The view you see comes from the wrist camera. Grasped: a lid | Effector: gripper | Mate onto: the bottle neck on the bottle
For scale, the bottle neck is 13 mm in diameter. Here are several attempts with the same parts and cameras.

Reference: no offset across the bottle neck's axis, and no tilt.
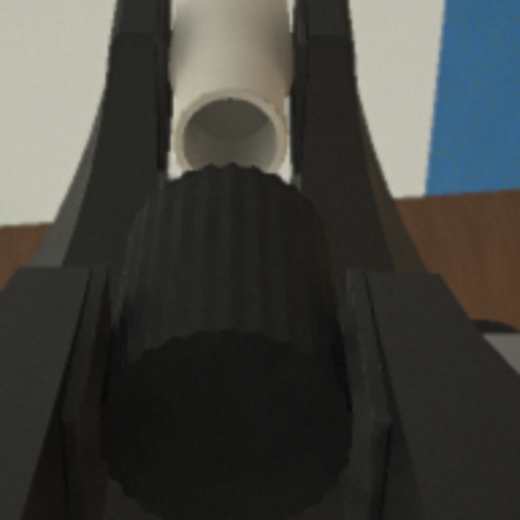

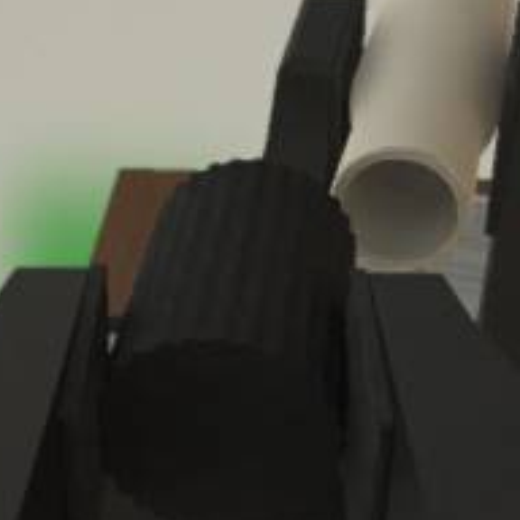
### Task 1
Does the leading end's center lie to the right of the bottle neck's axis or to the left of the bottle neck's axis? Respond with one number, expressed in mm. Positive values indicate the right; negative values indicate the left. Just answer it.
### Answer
-11
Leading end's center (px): [254, 249]
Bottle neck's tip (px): [398, 211]
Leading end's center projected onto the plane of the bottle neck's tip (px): [264, 224]
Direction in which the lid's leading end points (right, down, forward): [0.14, -0.55, 0.82]

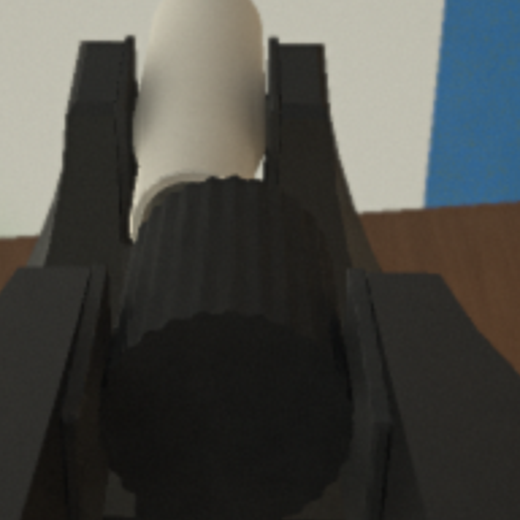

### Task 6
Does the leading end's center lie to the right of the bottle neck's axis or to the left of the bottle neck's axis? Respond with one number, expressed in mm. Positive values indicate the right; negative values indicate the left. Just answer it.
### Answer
4
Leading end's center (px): [230, 270]
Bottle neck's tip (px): [192, 228]
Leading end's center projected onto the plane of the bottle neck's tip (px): [230, 213]
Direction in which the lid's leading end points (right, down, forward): [0.04, -0.43, 0.90]

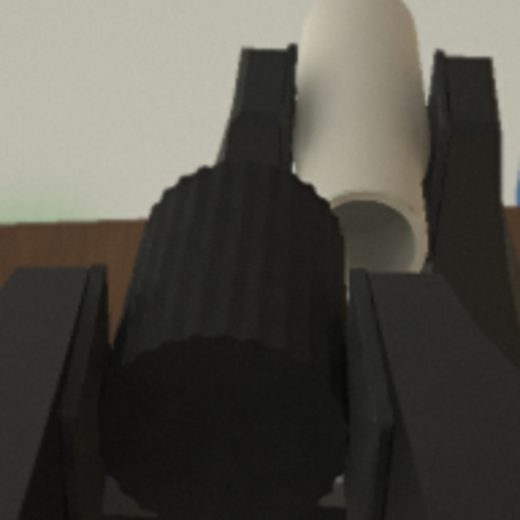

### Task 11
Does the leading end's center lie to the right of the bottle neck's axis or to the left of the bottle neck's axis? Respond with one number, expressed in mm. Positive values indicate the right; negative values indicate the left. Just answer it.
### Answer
-11
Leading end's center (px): [242, 251]
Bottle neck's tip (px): [362, 247]
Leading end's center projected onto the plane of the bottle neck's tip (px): [250, 203]
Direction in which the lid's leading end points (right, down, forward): [0.09, -0.54, 0.84]
